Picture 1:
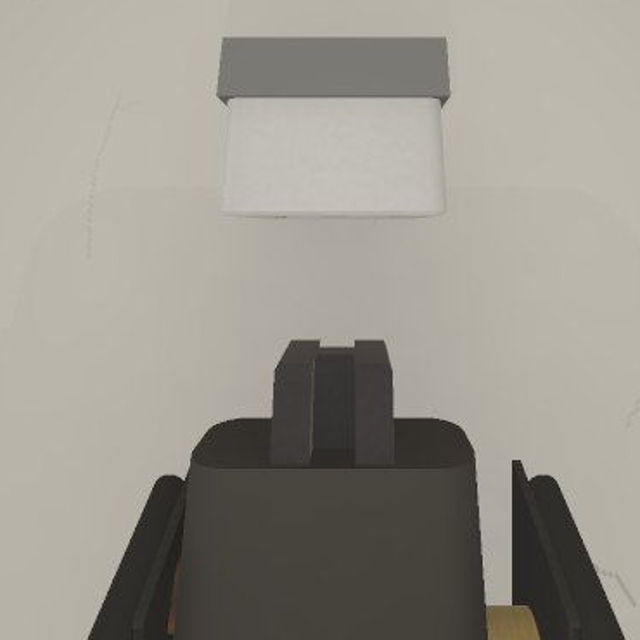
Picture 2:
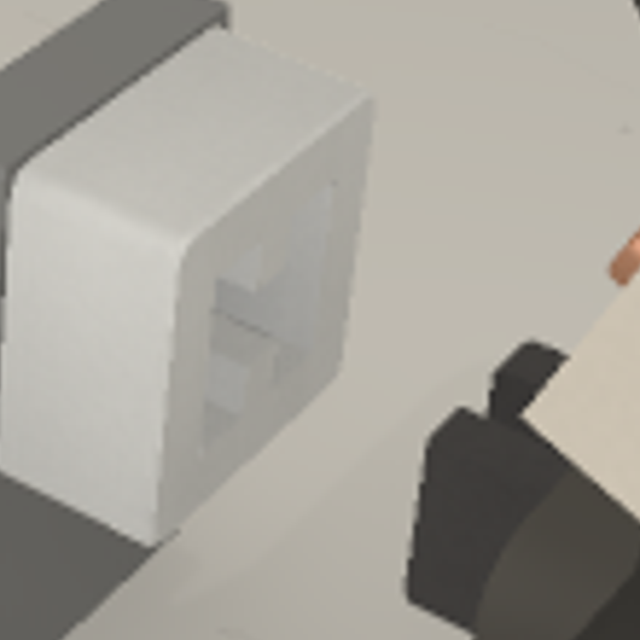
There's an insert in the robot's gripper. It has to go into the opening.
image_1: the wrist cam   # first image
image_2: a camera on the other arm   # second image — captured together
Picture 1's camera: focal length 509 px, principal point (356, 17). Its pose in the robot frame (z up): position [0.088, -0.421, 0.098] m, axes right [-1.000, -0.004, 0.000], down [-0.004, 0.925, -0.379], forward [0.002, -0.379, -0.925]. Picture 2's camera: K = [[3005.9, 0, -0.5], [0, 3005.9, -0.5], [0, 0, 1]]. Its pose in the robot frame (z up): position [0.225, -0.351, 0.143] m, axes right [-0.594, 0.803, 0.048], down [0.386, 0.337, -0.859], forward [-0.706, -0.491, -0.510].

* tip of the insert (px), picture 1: (335, 350)
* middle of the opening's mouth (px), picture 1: (336, 217)
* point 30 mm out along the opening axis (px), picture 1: (331, 548)
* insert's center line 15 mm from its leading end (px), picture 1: (333, 517)
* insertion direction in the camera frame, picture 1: [0.00, -0.93, 0.38]
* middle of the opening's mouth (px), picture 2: (266, 317)
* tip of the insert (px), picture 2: (463, 466)
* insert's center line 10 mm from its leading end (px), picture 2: (613, 536)
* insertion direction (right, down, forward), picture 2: [-0.81, -0.34, 0.49]
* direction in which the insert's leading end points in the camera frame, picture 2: [-0.81, -0.34, 0.49]
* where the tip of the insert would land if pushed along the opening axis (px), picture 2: (260, 372)
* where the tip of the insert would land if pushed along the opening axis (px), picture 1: (337, 217)
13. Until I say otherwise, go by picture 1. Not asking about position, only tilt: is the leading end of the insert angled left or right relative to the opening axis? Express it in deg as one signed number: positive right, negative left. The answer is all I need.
0
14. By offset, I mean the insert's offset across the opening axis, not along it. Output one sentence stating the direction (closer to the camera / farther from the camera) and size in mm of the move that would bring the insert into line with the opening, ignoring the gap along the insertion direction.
Move it 4.3 mm closer to the camera.
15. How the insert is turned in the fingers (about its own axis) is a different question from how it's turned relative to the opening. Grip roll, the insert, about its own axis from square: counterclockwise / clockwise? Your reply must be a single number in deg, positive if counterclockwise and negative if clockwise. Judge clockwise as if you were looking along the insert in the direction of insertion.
0
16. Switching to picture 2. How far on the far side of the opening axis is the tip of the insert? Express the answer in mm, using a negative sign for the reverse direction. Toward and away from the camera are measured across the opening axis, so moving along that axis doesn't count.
2.8
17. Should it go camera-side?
Yes.
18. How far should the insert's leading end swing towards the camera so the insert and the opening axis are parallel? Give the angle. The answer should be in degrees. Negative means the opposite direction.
0
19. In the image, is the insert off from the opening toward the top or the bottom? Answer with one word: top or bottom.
bottom
